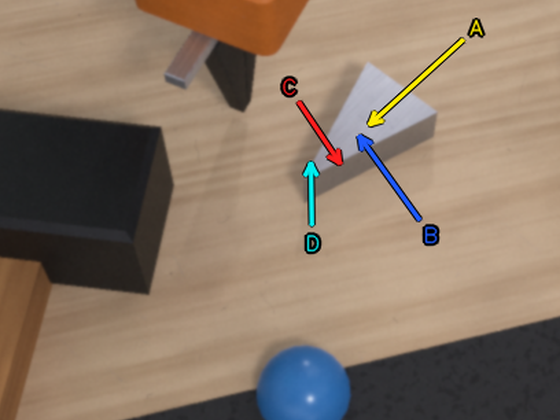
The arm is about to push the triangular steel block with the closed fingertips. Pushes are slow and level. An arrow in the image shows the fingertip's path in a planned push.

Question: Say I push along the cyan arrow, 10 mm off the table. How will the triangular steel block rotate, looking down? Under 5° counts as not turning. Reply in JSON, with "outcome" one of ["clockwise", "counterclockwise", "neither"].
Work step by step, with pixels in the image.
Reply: The push goes from (311, 224) to (310, 163).
In the image, it goes mostly up.
The center of mass is at (369, 129).
The push's line passes left of the center of mass.
Pushing up, left of the center of mass, turns it clockwise.
Answer: {"outcome": "clockwise"}
